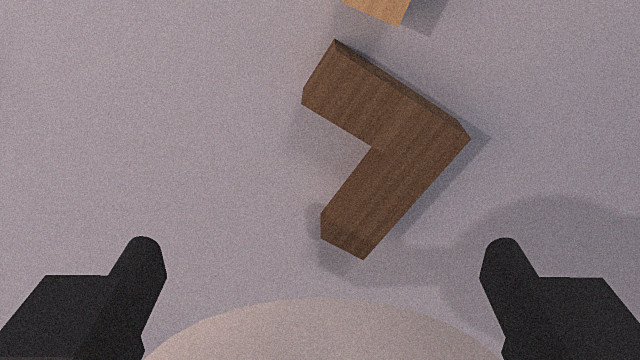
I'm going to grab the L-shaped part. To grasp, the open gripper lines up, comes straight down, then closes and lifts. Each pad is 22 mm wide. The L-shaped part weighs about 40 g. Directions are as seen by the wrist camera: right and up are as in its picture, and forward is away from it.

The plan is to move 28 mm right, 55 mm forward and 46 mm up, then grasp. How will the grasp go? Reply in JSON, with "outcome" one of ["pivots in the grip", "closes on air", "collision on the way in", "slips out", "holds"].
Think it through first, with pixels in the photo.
Open fingertips: (269, 137) and (497, 138)
Their height above the table: 4 mm
Way in: clear.
The fingers overlap it by 18 mm from their tips.
Width at the pads: 56 mm
Once gripped, the pads press on it about 20° from head-on.
Weight: about 40 g
Center of mass: (378, 152), 13 mm horizontally from the middle of where it's gripped
The pads can hold that.
Answer: {"outcome": "holds"}
